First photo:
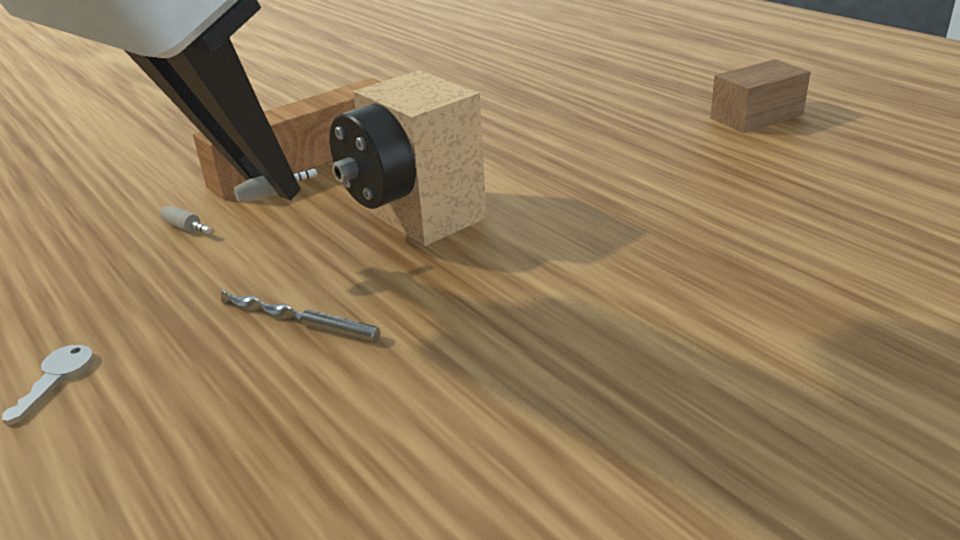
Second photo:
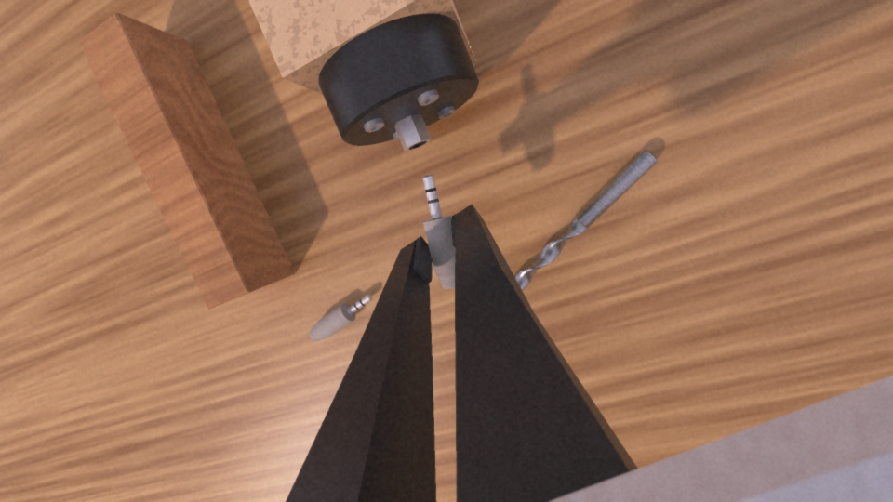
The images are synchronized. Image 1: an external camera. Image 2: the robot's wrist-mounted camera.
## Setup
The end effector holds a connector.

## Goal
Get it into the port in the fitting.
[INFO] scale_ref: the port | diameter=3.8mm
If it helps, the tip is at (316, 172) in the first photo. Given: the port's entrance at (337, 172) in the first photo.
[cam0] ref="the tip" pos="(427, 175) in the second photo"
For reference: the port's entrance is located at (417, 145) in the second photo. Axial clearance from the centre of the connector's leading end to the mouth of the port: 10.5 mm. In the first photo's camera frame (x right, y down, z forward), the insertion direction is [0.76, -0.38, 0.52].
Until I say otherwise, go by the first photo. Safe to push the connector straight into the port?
No. Tilt the connector's back end 4.7 degrees toward the bottom of the picture and 9.1 degrees toward the viewer, pivoting on its tip. Shift the connector 3.5 mm toward the bottom of the picture and 2.0 mm away from the viewer. Then push it straight in.
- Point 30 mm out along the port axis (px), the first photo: (279, 194)
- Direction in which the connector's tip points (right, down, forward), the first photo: [0.86, -0.31, 0.40]
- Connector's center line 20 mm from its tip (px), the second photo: (441, 237)
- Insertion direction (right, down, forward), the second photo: [-0.38, -0.92, -0.09]
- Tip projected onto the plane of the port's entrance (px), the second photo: (414, 144)
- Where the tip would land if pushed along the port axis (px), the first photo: (336, 164)
